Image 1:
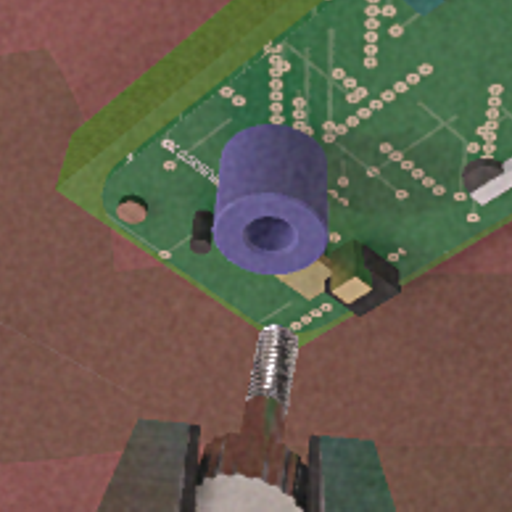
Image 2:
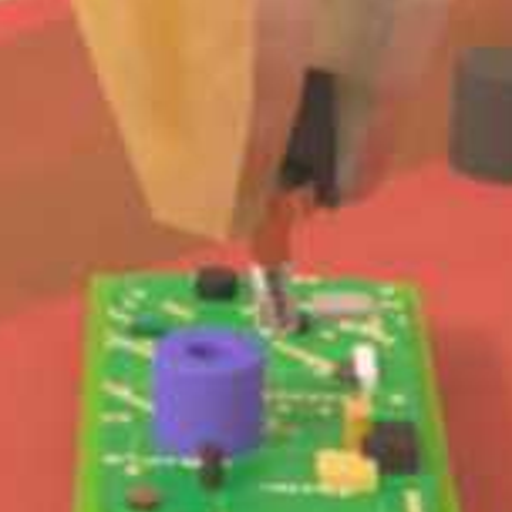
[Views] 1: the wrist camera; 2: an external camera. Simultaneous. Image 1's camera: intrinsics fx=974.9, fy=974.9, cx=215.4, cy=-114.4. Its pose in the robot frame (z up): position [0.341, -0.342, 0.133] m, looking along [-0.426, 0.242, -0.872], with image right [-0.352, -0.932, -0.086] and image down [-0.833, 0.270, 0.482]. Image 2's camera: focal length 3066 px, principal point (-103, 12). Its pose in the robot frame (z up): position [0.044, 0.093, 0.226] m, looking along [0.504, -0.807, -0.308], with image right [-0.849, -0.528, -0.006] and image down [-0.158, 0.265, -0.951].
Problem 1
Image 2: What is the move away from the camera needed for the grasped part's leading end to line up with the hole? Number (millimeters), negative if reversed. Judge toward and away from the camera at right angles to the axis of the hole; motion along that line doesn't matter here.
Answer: 7.5
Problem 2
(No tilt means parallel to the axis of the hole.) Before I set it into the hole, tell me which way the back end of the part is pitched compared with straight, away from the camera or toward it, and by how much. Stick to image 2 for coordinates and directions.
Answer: Toward the camera by 5°
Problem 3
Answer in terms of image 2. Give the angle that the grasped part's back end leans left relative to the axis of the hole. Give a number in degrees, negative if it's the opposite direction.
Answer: 6
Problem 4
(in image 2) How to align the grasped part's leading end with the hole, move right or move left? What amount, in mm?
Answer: left, 10.0 mm
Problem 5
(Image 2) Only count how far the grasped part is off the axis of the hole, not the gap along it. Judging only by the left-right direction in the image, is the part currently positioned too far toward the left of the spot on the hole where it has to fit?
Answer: No
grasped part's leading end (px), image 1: (279, 337)
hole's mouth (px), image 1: (270, 237)
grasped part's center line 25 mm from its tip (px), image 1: (248, 508)
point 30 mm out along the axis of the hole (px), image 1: (261, 433)
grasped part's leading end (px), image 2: (276, 326)
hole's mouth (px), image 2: (210, 349)
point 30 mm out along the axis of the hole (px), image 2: (214, 168)
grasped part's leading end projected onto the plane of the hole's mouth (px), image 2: (275, 372)
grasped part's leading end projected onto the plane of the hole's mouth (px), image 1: (280, 294)
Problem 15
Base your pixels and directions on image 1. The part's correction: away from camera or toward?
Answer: Toward the camera.
